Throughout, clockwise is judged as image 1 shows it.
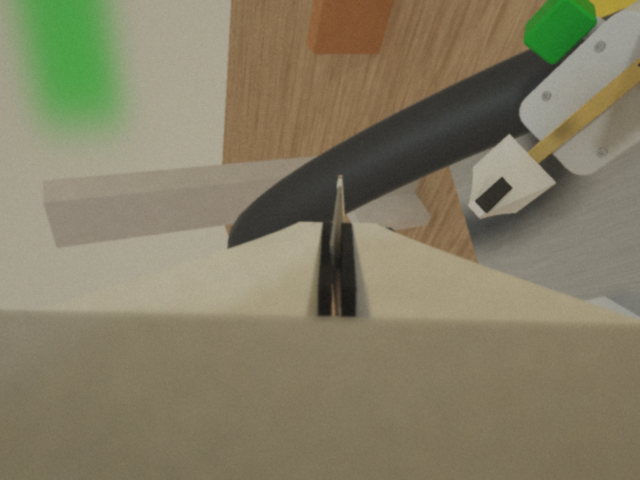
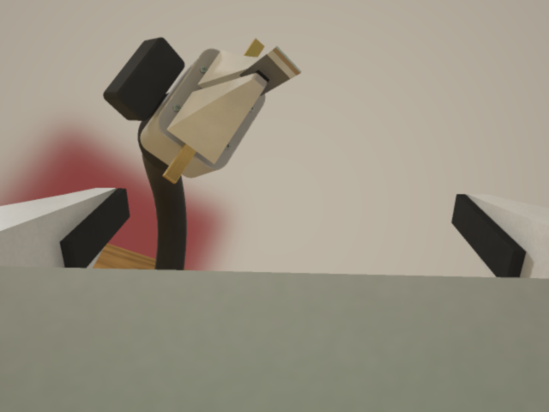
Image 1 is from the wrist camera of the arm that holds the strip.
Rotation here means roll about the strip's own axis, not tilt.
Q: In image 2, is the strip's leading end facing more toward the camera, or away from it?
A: toward
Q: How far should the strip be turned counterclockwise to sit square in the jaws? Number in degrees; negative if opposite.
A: -4.8
